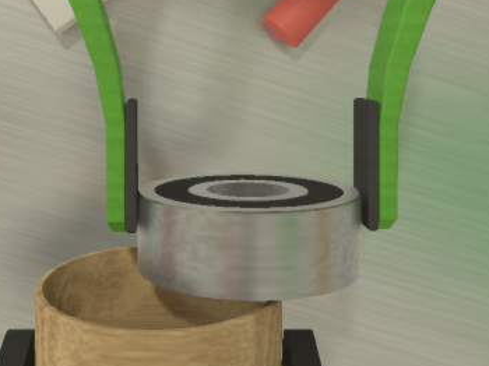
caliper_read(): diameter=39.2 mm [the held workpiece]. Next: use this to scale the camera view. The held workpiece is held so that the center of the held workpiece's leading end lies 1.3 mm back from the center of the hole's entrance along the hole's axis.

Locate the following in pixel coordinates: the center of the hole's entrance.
[159, 281]
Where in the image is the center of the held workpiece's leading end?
[248, 265]
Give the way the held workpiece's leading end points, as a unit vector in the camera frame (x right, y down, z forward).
[0.00, 1.00, 0.02]
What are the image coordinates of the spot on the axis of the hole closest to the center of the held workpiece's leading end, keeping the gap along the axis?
[159, 274]
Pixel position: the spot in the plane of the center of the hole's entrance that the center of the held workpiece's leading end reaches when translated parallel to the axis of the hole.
[247, 272]
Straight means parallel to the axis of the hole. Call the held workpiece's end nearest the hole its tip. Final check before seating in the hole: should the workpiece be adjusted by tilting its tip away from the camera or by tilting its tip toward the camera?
It should be adjusted by tilting its tip 3° away from the camera.
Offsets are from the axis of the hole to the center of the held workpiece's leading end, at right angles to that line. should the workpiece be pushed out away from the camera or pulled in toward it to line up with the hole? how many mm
pulled in toward the camera, 4.7 mm
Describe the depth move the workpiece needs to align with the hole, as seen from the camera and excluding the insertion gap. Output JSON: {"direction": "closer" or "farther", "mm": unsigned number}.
{"direction": "closer", "mm": 4.7}
